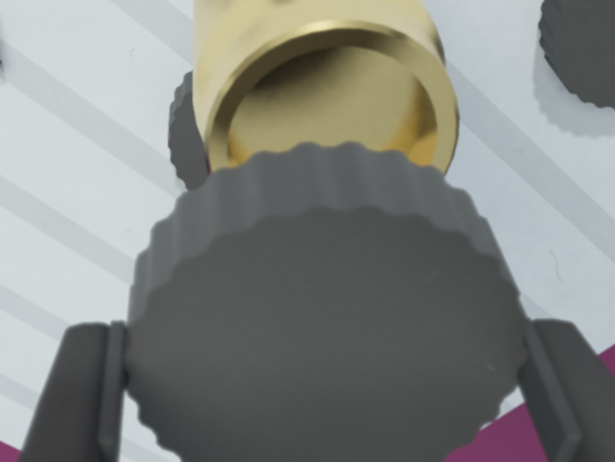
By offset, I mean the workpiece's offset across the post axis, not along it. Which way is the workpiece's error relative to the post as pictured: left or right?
Left
